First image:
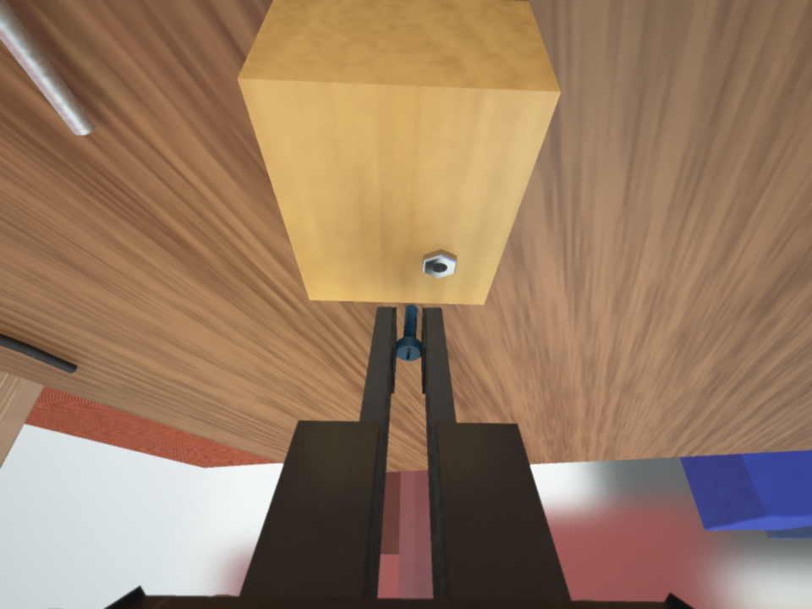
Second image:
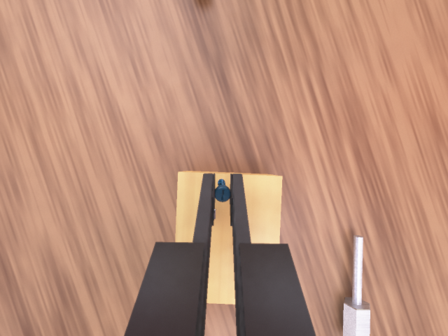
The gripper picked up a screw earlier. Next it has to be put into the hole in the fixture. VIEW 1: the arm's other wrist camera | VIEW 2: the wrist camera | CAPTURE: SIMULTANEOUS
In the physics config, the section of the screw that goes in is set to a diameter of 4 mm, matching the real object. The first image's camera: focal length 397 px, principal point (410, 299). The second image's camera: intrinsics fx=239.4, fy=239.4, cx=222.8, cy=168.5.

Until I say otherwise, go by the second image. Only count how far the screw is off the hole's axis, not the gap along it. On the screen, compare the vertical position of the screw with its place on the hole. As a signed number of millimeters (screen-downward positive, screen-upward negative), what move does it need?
+17.9 mm
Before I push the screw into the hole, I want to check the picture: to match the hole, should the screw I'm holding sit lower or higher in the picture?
lower
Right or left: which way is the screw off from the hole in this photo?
It's off to the right.
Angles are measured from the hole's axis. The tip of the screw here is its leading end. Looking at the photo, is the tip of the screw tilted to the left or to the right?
To the left.
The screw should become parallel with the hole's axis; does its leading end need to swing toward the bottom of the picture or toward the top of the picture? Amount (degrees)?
15° down
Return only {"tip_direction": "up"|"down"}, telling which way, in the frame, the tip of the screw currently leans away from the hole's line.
{"tip_direction": "up"}
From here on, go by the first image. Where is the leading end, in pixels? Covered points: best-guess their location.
(411, 308)
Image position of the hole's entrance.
(439, 267)
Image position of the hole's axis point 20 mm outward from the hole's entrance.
(442, 329)
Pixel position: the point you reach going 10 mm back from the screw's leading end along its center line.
(410, 331)
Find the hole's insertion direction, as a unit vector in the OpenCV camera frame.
[0.01, -0.84, 0.54]
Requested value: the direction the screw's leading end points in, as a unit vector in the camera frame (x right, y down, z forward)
[0.05, -0.67, 0.74]
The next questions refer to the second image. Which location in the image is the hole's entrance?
(206, 214)
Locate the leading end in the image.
(221, 182)
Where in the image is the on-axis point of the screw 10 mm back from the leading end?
(222, 188)
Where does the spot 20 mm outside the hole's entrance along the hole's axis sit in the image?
(203, 222)
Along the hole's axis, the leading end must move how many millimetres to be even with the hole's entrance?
2.7 mm
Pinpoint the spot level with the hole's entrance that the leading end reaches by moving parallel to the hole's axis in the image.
(221, 181)
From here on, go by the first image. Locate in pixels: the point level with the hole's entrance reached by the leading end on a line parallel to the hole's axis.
(411, 301)
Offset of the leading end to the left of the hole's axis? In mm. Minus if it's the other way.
8.6
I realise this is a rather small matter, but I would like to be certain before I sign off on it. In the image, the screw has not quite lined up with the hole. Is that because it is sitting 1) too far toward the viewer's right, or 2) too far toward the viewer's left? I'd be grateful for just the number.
2
